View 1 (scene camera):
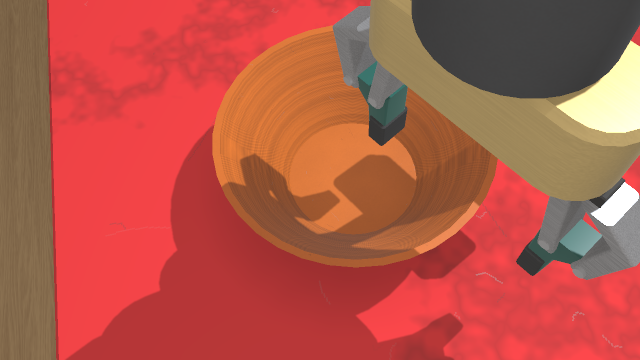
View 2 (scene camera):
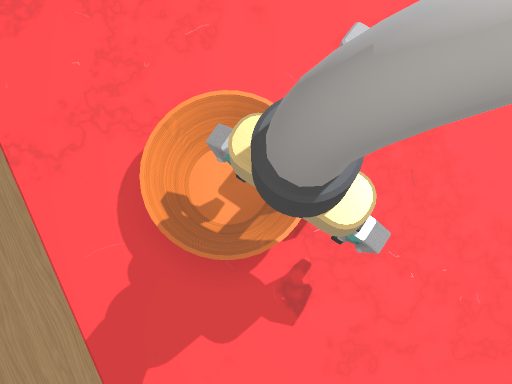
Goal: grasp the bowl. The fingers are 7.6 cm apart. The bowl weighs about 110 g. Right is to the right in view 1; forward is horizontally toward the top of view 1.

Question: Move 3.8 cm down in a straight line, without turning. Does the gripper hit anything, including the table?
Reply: No
